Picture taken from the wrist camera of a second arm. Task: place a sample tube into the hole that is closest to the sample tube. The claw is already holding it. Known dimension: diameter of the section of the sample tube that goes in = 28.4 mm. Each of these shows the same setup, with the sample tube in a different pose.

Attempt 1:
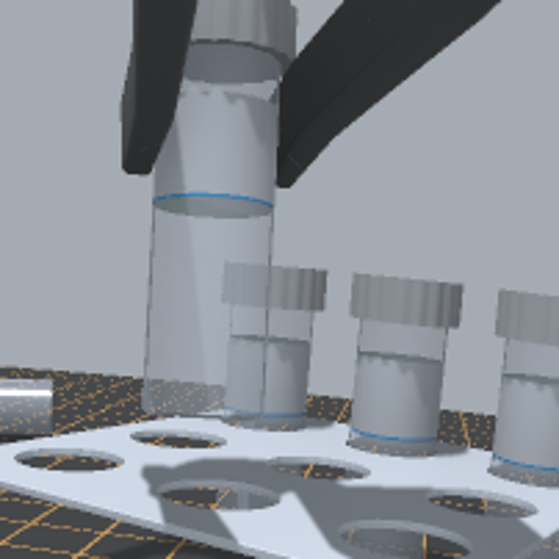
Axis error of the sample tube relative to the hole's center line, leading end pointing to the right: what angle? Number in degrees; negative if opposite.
1

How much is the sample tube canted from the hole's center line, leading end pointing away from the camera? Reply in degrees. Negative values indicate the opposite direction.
-7
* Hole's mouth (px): (219, 494)
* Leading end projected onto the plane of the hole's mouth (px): (197, 496)

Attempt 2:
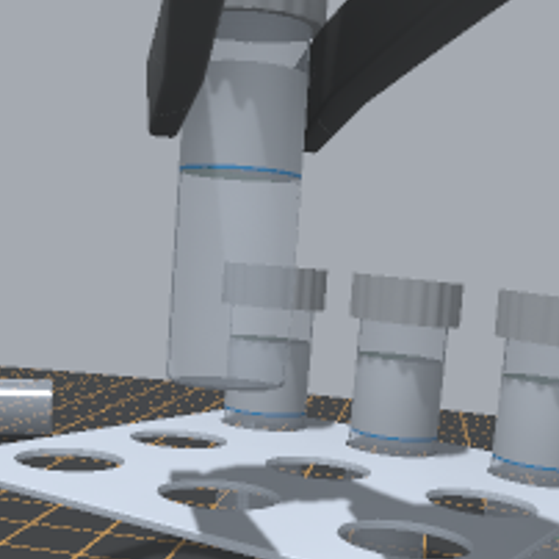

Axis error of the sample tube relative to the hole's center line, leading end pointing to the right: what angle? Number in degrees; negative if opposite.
0

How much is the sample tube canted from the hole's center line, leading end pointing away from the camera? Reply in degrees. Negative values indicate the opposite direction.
0
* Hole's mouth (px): (219, 494)
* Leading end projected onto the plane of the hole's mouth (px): (217, 494)

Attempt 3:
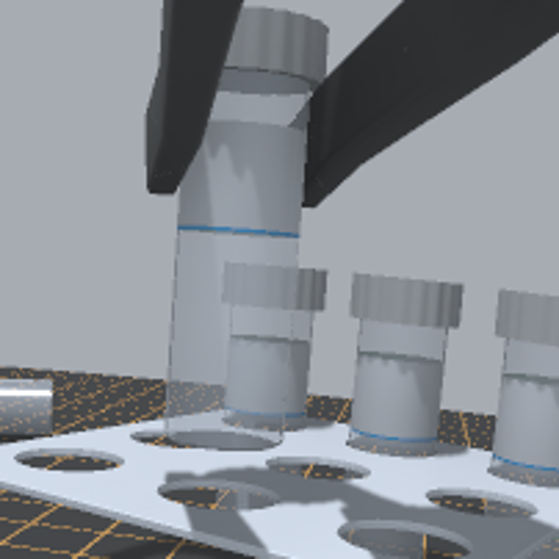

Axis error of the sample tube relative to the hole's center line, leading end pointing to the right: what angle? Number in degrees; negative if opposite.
0

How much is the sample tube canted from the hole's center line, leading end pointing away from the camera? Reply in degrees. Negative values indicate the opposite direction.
0
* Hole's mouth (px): (219, 494)
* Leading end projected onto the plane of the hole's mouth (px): (219, 494)

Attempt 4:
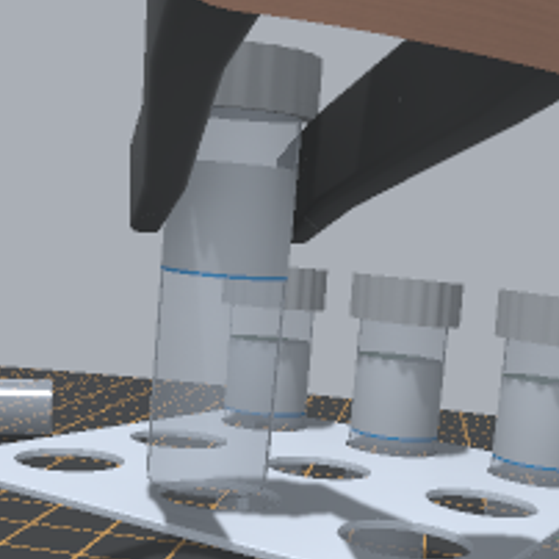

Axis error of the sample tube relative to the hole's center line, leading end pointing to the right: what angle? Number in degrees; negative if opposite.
-1

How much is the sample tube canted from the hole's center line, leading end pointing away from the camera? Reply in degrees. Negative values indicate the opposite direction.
3
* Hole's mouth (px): (219, 494)
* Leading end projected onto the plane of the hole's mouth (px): (204, 498)

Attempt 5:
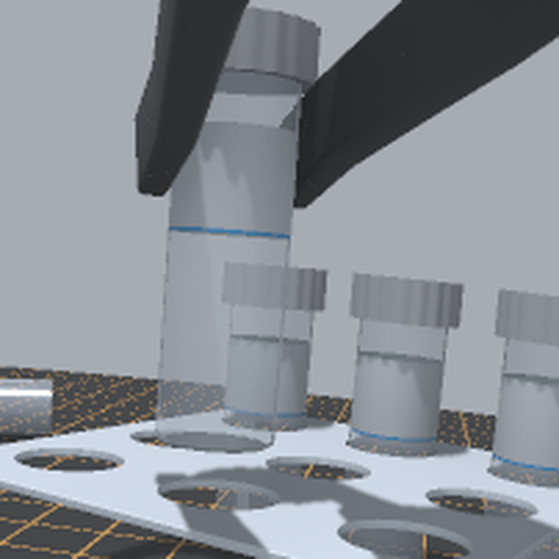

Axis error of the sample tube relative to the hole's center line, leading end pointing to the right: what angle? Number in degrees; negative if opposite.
0

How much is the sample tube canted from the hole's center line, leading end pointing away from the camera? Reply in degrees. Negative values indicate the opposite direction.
0
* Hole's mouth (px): (219, 494)
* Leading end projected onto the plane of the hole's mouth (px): (210, 494)

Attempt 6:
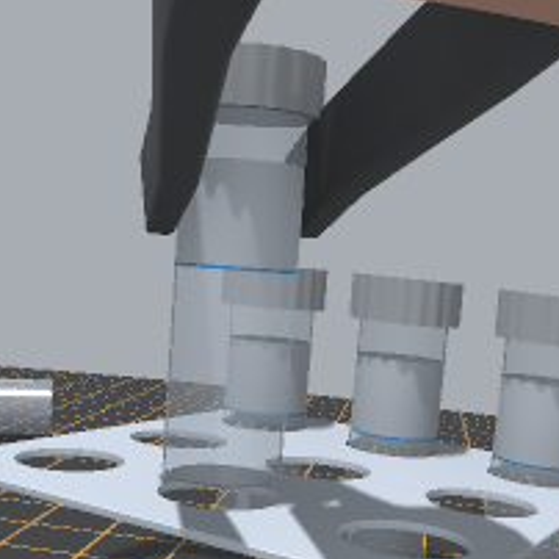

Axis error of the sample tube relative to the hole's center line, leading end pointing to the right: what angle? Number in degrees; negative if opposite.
0

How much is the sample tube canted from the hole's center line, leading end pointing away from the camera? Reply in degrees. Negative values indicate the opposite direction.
0
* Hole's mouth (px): (219, 494)
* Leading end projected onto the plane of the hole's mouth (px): (219, 494)

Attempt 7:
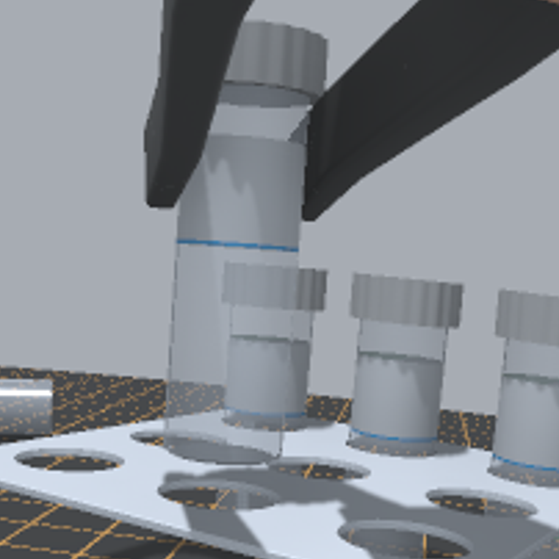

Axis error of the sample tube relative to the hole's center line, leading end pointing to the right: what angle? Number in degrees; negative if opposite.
0

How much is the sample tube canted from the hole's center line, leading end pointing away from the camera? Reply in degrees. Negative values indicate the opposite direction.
0
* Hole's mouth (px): (219, 494)
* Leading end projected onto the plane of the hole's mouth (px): (219, 494)

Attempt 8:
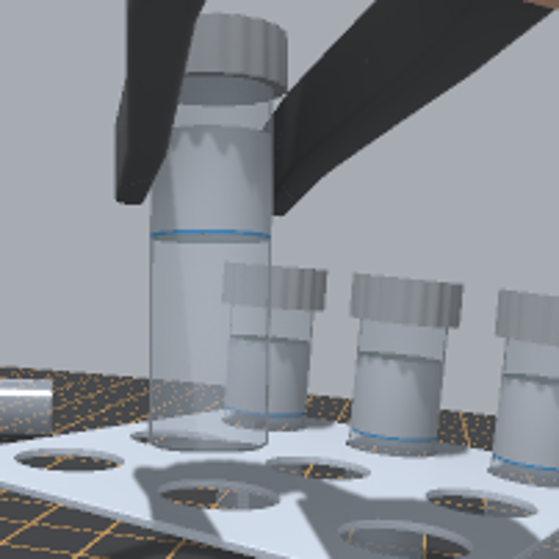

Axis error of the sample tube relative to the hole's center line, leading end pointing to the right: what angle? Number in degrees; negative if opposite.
3

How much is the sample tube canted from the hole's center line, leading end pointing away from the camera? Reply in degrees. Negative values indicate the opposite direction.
-4
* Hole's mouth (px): (219, 494)
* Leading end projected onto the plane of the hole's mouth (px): (204, 494)
